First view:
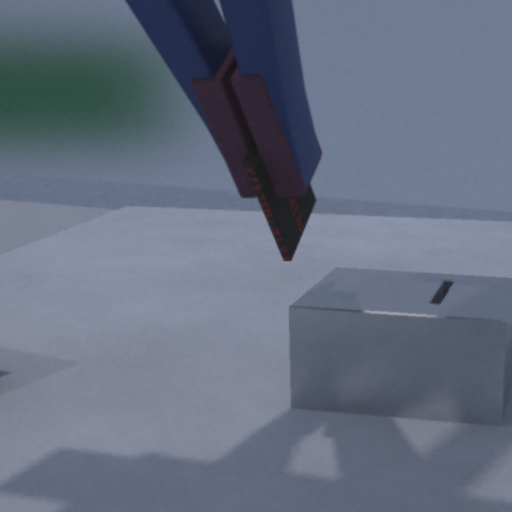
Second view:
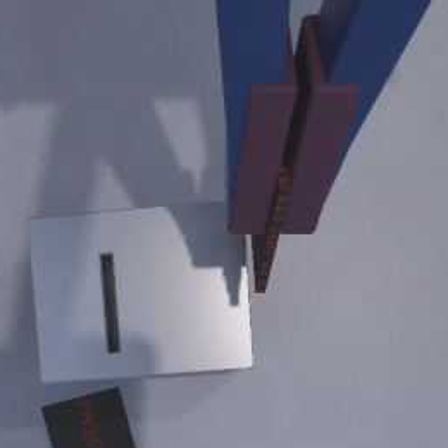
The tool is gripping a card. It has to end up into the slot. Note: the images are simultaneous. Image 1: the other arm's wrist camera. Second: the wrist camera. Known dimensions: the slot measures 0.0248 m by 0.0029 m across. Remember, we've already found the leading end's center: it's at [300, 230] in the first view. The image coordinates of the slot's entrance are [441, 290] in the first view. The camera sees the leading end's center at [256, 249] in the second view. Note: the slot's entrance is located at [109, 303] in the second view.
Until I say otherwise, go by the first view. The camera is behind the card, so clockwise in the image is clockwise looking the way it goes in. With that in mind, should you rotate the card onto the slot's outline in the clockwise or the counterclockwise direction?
Rotate it in the counterclockwise direction.
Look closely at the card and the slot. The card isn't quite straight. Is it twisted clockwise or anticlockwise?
clockwise
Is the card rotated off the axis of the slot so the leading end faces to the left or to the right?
right
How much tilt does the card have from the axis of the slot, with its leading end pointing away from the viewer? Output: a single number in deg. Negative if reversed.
28.4
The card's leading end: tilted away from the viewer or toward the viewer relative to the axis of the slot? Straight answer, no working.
away
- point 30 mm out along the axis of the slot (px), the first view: [444, 181]
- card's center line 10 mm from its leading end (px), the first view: [289, 201]
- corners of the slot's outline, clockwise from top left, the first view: [444, 279], [454, 280], [439, 303], [428, 303]
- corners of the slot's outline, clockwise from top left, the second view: [100, 254], [111, 253], [119, 351], [108, 352]
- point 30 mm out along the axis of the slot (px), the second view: [87, 295]
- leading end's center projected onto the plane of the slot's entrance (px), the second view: [252, 258]
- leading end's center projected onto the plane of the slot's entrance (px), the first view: [302, 290]
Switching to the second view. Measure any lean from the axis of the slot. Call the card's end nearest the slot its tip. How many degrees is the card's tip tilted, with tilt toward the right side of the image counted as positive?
-4.6°
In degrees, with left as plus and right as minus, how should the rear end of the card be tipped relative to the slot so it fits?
+4.6°
